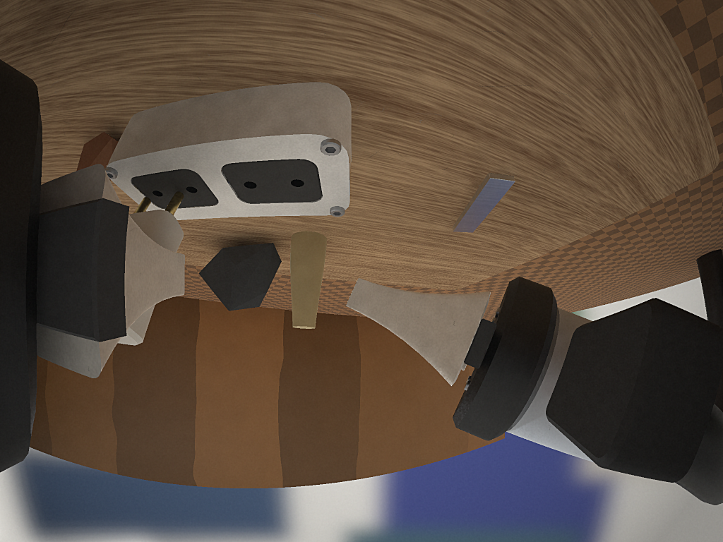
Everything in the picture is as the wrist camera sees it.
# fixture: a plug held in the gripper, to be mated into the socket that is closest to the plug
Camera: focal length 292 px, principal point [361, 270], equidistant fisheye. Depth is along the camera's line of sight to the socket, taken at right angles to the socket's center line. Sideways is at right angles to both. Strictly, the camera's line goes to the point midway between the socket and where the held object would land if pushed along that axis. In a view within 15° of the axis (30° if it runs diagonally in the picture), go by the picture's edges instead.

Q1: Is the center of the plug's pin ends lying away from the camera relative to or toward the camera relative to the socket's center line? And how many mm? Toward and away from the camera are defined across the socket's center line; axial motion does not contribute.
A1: 4.3 mm away
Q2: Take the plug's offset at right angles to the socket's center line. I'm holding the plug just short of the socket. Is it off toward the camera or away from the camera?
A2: It's off away from the camera.
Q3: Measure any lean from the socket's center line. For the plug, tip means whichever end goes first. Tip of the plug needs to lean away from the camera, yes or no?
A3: No
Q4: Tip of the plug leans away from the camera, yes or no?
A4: Yes
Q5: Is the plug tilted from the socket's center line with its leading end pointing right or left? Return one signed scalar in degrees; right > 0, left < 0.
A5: 12.4
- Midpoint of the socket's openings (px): [174, 191]
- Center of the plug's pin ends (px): [163, 197]
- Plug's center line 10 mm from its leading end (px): [153, 212]
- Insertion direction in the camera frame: [0.01, -0.96, 0.29]
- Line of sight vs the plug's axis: 48.8°
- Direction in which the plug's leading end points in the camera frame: [-0.03, -0.79, 0.61]
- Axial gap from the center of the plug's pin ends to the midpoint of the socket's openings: 1.9 mm
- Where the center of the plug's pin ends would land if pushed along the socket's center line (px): [164, 193]
